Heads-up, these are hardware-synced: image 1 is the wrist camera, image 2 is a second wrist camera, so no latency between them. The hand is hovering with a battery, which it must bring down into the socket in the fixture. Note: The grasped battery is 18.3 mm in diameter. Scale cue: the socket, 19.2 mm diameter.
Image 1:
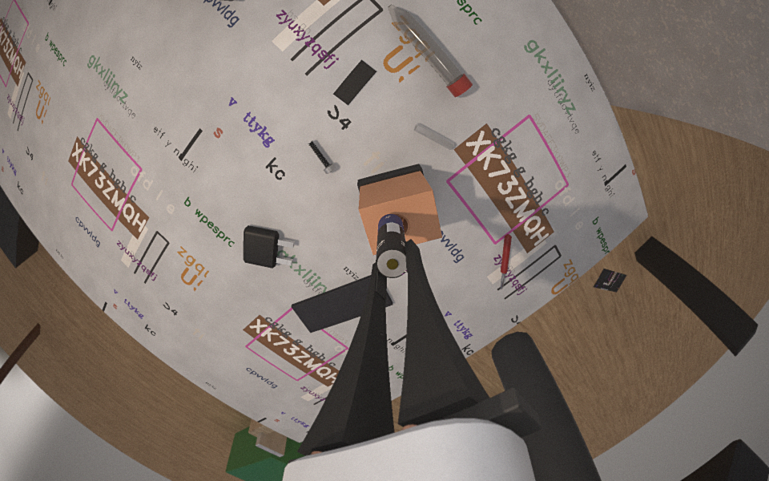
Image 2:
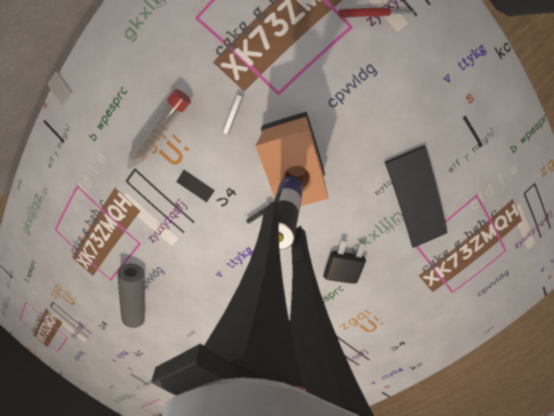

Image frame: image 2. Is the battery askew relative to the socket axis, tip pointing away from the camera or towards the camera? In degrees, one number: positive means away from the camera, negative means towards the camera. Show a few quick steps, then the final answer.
Tip at [291, 187]
50 mm back along its center line: [282, 222]
If it were straight, that would be at [289, 218]
The difference has a component of 4.4 px away from the camera
At about 1.47 px/mm, that's 4.4 / 1.47 = 3.0 mm
Its back end leans asin(3.0 / 50) = 3° that way, so its tip points towards the camera
So: -3
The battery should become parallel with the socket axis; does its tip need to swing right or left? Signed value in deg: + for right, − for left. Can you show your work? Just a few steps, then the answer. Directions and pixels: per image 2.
Tip at [291, 187]
50 mm back along its center line: [282, 222]
If it were straight, that would be at [289, 218]
The difference has a component of 7.7 px left
At about 1.67 px/mm, that's 7.7 / 1.67 = 4.6 mm
Its back end leans asin(4.6 / 50) = 5° that way, so its tip points right
So: -5
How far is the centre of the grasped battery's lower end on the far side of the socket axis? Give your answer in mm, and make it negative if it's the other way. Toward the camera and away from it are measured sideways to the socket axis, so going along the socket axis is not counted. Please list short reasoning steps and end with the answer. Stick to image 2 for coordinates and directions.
Image 2: tip at [291, 187], socket at [297, 178]
Image 1: tip at [390, 225], socket at [395, 227]
Let g be the gap along the axis, d the offset away from image 2's camera, and s the offset to the right in image 2
s ≈ -4.6 mm
In image 2 it looks 6.6 mm out along the axis: 0.35 g + 0.94 d + 0.03 s = 6.6
In image 1 it looks -2.3 mm out along the axis: 0.42 g - 0.23 d + 0.88 s = -2.3
Solving: g = 6.7 mm, d = 4.7 mm
So: 4.7
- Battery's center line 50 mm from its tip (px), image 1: [391, 252]
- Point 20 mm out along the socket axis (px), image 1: [398, 239]
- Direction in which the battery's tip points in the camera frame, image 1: [-0.01, -0.37, 0.93]
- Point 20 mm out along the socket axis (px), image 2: [297, 188]
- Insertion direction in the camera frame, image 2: [0.06, -0.43, 0.90]
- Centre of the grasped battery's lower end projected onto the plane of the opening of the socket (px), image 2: [291, 184]
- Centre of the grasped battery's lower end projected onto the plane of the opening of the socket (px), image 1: [389, 221]
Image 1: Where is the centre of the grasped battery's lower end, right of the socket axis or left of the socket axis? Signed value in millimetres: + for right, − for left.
-3.5
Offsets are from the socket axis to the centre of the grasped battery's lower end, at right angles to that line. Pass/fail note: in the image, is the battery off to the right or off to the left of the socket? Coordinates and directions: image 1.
Off to the left
